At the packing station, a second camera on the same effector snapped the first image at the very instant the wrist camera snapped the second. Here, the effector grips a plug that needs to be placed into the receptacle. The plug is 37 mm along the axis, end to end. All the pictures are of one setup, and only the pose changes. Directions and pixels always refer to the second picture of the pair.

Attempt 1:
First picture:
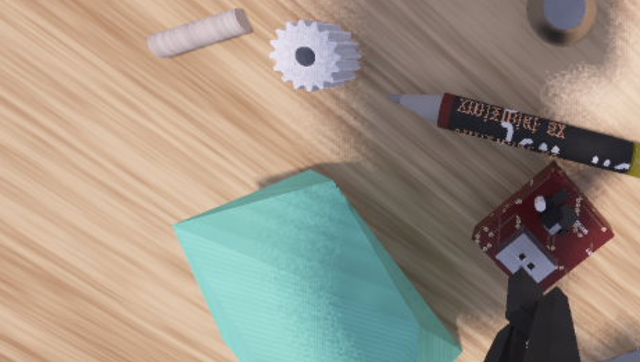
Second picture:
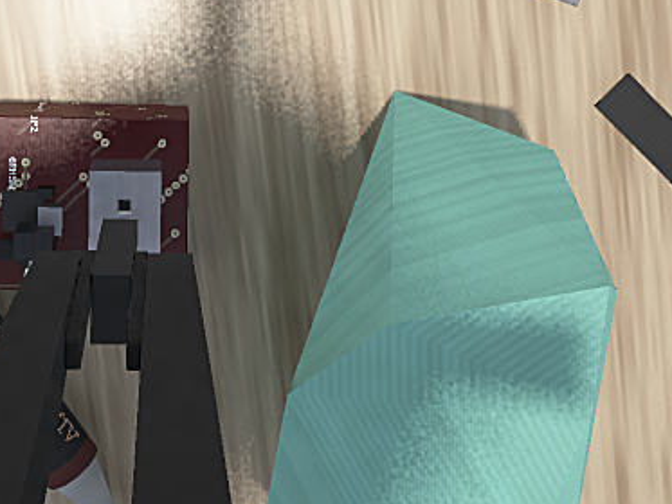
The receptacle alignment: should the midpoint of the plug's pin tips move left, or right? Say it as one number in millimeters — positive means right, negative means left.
0
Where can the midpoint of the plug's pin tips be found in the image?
[122, 233]
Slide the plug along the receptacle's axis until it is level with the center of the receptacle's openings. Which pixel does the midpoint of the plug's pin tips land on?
[124, 219]
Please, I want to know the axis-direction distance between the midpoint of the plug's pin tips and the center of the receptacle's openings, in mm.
9 mm

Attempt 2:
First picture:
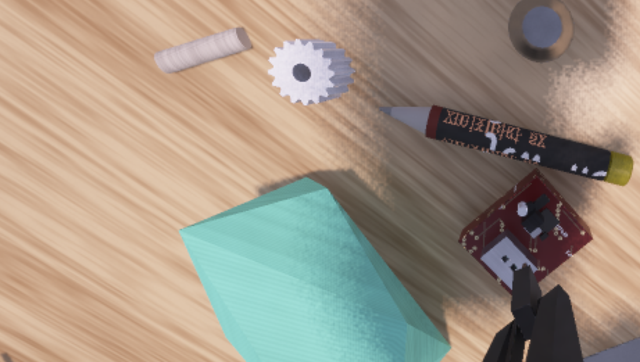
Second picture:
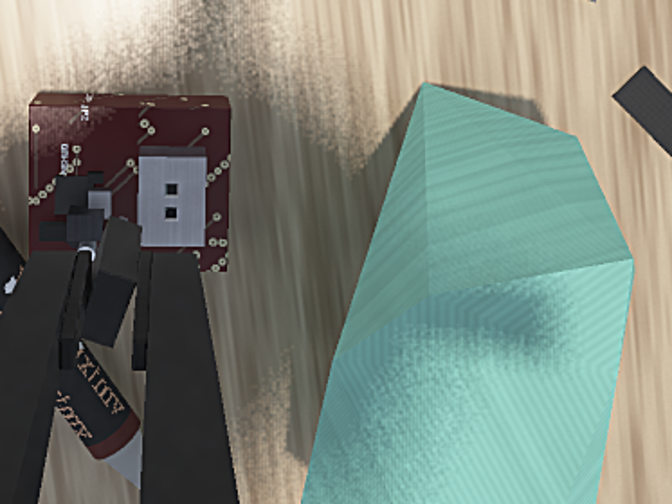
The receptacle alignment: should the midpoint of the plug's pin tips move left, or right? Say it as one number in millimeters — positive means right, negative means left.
10
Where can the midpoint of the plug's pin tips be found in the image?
[118, 233]
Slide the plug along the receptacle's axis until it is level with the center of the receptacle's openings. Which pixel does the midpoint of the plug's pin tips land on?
[123, 201]
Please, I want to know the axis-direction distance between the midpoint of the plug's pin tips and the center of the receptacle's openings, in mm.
21 mm

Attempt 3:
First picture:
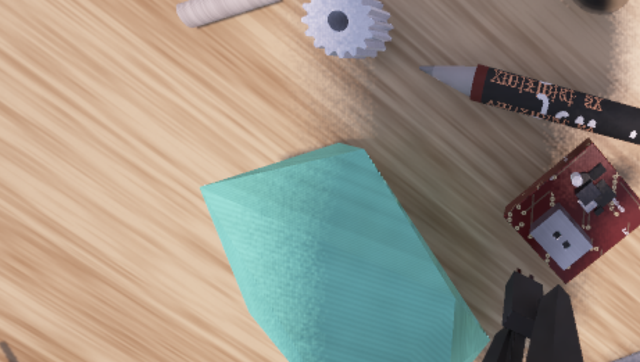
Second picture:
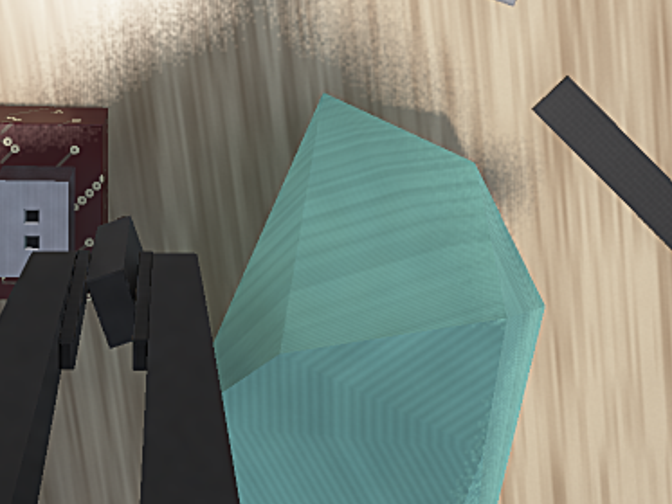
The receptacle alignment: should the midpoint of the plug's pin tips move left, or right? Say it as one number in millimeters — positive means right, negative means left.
-17
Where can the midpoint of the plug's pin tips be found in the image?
[126, 233]
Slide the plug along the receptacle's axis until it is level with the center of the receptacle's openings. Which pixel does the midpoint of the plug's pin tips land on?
[127, 229]
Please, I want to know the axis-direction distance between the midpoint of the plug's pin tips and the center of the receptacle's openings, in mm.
2 mm

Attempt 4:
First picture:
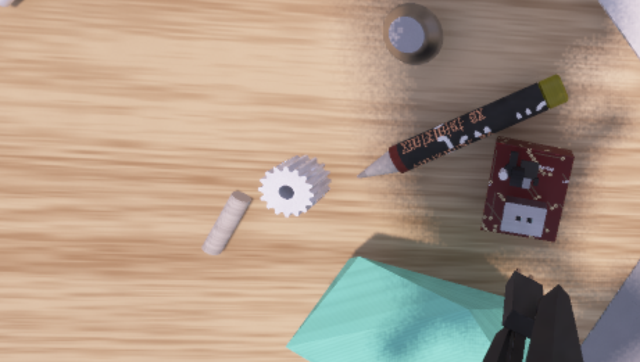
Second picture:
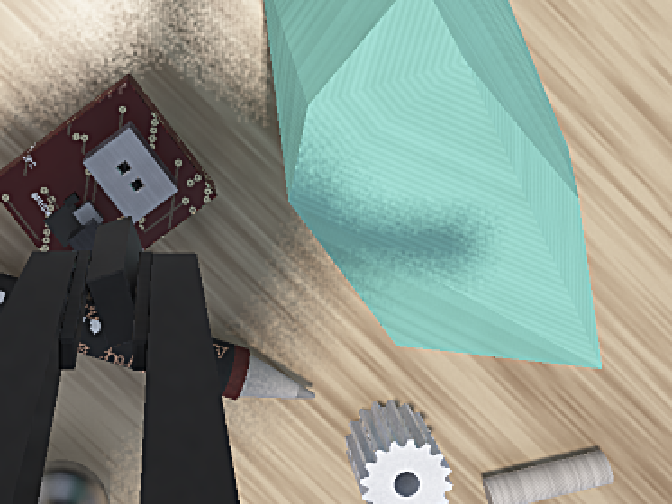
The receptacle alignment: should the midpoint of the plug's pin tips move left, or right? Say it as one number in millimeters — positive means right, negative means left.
-1
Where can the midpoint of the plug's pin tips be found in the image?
[126, 233]
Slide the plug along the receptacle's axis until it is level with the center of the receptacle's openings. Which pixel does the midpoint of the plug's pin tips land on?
[134, 173]
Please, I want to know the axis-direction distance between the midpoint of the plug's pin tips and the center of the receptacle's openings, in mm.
52 mm
